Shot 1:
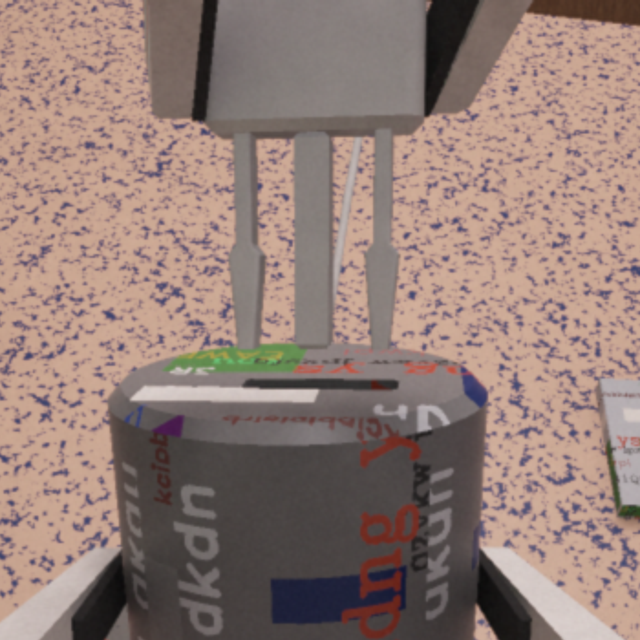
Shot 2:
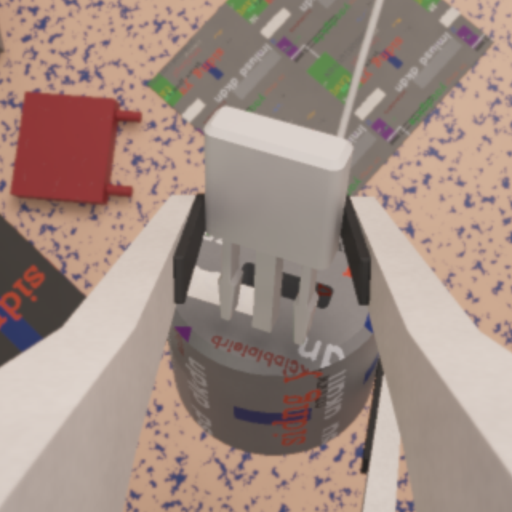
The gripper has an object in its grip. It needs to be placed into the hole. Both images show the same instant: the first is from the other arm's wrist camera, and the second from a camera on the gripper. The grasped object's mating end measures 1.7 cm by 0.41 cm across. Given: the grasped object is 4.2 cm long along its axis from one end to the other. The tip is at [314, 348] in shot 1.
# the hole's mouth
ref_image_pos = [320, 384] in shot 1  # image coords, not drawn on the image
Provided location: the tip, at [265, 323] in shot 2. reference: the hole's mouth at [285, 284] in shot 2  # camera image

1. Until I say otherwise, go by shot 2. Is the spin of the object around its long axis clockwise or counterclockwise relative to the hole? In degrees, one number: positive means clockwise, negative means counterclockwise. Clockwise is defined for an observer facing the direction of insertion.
2
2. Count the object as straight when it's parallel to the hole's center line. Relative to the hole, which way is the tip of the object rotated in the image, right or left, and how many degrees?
Left, 2 degrees
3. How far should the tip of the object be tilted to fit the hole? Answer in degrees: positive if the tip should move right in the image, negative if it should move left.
+2°
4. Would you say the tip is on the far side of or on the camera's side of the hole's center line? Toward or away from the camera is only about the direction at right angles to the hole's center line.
Camera's side
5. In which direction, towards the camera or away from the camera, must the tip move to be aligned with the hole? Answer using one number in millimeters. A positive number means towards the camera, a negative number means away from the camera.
-12.5
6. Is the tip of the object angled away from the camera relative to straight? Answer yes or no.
no
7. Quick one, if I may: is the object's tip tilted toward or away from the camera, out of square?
Toward
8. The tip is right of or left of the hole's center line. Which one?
Left
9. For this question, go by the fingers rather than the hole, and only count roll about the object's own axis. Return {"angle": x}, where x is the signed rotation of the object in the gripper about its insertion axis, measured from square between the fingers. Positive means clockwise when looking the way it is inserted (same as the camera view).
{"angle": 21}
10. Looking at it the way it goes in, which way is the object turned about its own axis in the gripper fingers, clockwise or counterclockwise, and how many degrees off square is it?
21° clockwise
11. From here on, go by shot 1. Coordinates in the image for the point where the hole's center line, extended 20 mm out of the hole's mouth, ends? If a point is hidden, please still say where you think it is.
[318, 203]
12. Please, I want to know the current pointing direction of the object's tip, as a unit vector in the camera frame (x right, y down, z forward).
[0.01, 0.97, 0.26]
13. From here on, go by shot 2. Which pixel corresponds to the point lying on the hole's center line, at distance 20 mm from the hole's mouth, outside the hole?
[287, 219]
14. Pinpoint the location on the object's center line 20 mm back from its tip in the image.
[270, 243]
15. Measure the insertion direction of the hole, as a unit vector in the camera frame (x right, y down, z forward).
[-0.01, 0.64, 0.77]
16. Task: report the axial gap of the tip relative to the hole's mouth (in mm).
6.8
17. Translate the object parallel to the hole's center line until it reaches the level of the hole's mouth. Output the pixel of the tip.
[265, 342]
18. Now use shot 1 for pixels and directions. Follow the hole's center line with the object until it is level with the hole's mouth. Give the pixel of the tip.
[315, 413]
